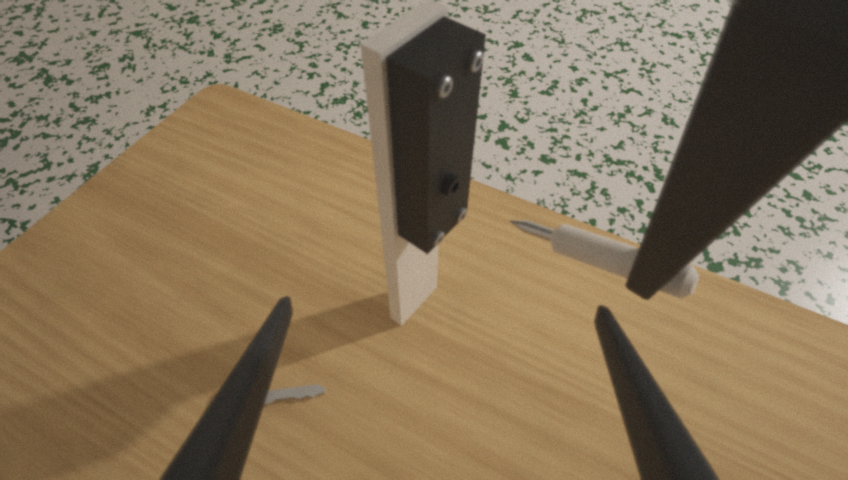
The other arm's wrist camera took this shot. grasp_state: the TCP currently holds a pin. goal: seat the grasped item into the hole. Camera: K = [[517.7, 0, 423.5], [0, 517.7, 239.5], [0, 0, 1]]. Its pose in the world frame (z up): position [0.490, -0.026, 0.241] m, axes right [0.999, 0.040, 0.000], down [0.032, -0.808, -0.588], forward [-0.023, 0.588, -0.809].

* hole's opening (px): (455, 187)
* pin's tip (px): (509, 221)
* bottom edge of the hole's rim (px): (451, 193)
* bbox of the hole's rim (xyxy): [451, 181, 459, 193]
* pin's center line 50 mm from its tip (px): (664, 274)
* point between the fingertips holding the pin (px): (645, 279)
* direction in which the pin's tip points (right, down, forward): [-0.74, -0.31, 0.59]
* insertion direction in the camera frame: [-0.78, -0.51, 0.37]
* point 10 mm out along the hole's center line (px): (478, 201)
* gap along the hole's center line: 22 mm
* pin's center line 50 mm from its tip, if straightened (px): (653, 305)
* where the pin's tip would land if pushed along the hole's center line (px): (455, 189)
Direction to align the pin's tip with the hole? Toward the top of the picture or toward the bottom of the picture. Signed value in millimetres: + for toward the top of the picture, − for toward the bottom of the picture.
0
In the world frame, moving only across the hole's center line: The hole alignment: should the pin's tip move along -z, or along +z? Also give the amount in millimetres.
+z, 1 mm
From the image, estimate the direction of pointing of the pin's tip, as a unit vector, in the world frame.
[-0.77, 0.57, -0.29]
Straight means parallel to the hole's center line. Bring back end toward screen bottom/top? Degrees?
Toward screen bottom, 10°
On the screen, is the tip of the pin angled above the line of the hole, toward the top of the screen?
No
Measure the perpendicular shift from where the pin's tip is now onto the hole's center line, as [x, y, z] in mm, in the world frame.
[-0.3, -0.4, 1.1]
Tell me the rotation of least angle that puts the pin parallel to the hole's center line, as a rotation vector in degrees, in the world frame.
[10, 14, 0]
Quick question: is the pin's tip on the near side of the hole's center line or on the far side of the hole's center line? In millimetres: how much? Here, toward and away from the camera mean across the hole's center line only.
far side, 1 mm
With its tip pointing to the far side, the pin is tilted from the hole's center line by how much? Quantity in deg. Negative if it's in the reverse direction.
14
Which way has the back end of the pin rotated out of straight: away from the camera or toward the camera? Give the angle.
Toward the camera, 14°
